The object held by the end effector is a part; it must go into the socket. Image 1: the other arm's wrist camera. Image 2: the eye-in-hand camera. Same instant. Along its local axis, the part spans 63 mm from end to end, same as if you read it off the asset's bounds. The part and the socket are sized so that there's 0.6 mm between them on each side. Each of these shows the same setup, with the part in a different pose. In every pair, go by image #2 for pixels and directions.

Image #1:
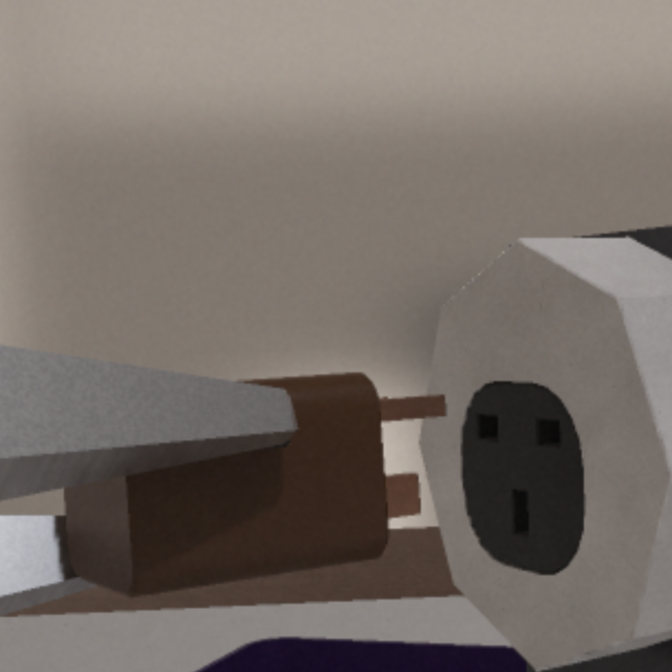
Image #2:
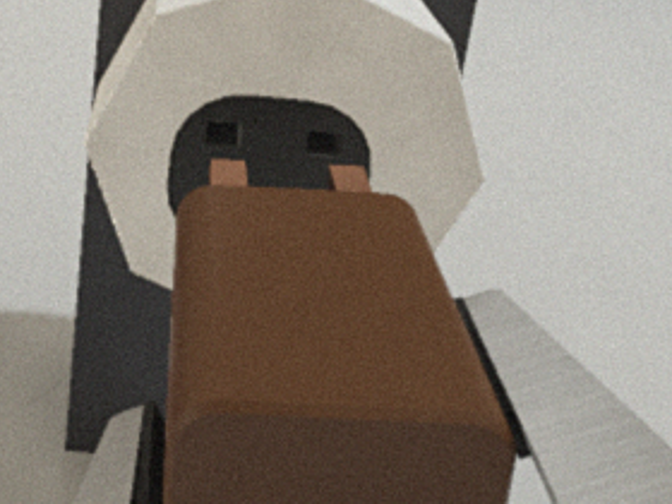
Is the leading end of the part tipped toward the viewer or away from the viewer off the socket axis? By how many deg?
0°
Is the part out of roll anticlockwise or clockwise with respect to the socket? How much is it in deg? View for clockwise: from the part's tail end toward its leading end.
3° anticlockwise
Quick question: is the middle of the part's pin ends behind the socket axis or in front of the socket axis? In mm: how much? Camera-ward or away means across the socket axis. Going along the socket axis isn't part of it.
6.7 mm in front
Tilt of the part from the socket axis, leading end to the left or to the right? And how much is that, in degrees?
0°

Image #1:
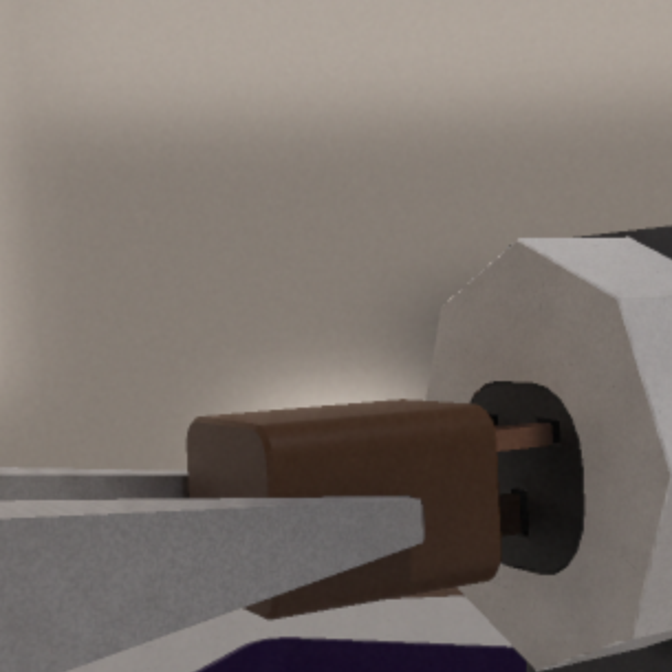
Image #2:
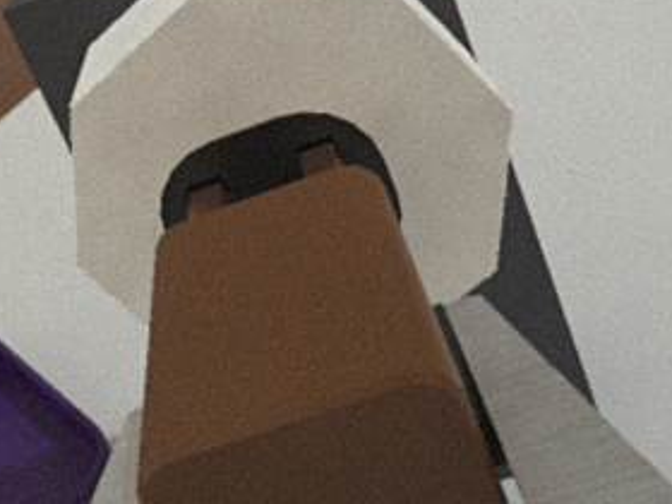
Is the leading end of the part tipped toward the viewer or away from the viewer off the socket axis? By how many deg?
0°
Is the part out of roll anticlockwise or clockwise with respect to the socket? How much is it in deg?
0°
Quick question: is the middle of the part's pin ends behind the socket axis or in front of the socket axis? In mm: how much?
0.0 mm
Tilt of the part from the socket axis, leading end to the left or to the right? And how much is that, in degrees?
0°

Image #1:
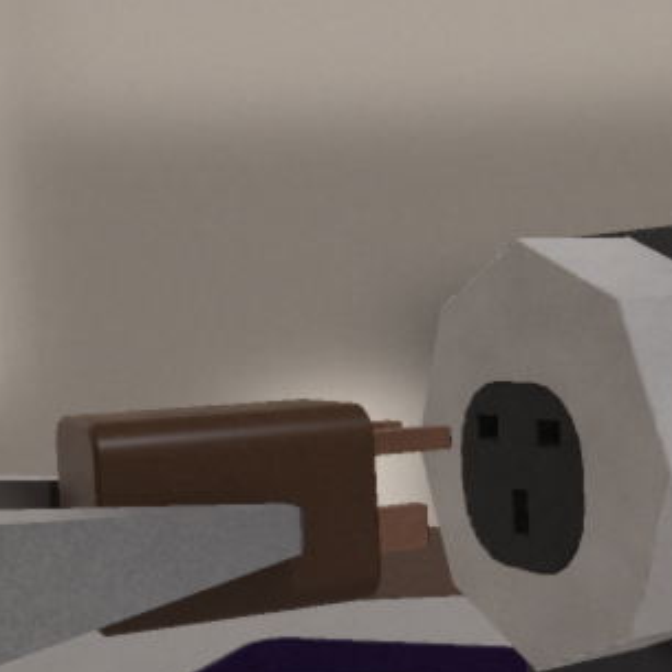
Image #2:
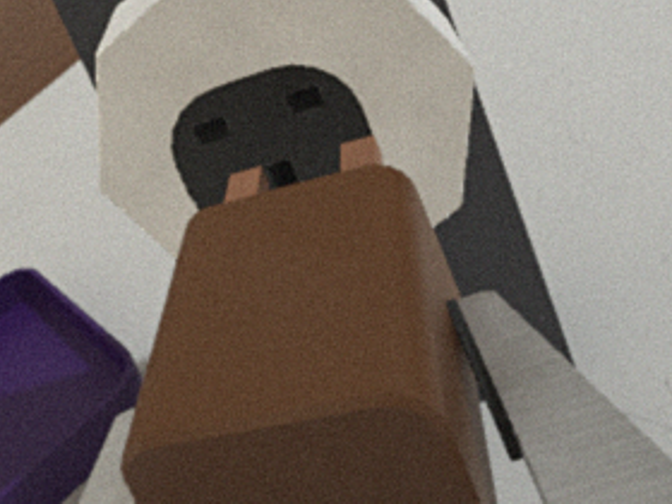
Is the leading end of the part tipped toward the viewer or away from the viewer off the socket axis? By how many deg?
2° toward
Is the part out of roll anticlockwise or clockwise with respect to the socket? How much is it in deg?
1° anticlockwise
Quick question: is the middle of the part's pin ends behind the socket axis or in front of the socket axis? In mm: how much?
5.2 mm in front
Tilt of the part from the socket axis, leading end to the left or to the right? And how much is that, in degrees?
6° right

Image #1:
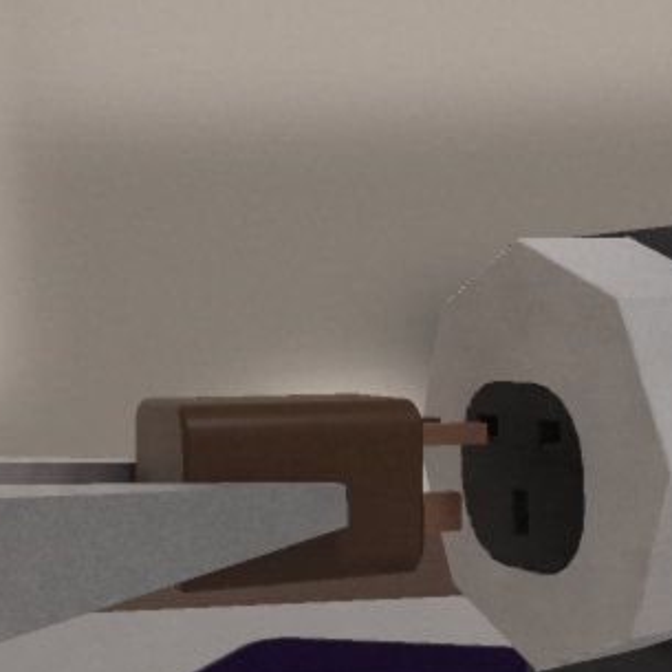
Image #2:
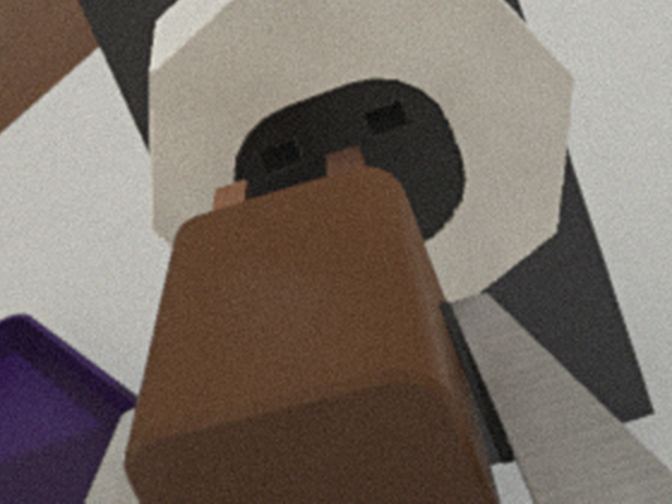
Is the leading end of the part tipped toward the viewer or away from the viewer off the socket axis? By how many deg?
2° away
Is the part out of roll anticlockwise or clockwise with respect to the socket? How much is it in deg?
0°
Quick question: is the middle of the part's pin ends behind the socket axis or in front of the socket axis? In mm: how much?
0.6 mm behind
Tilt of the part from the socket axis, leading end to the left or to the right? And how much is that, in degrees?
6° right

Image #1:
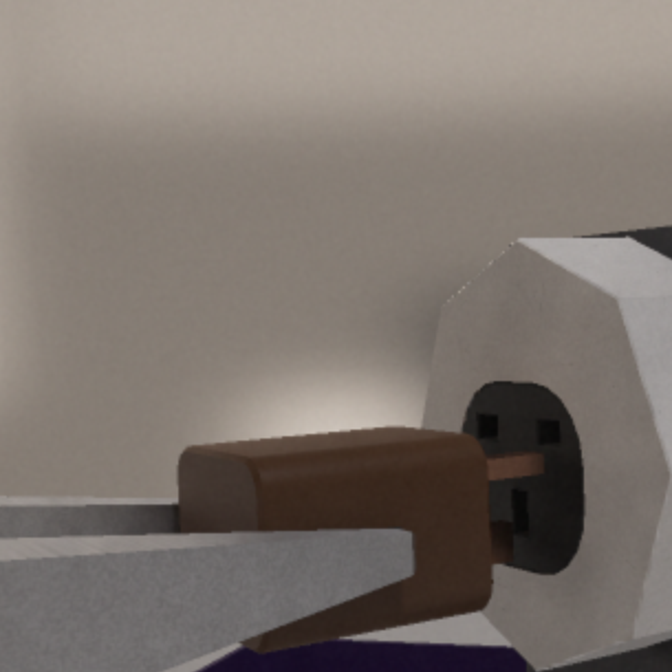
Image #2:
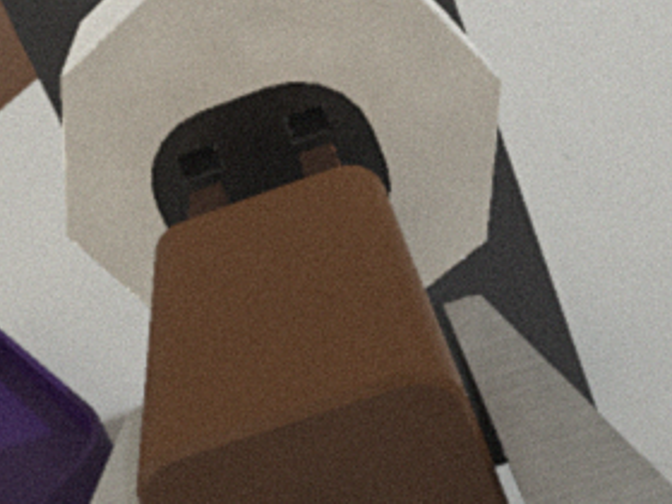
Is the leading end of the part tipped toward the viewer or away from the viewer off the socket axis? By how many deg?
0°
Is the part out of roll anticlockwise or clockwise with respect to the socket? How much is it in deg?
0°
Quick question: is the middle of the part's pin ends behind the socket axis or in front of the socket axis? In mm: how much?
5.3 mm behind
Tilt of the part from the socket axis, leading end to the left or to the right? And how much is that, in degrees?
0°
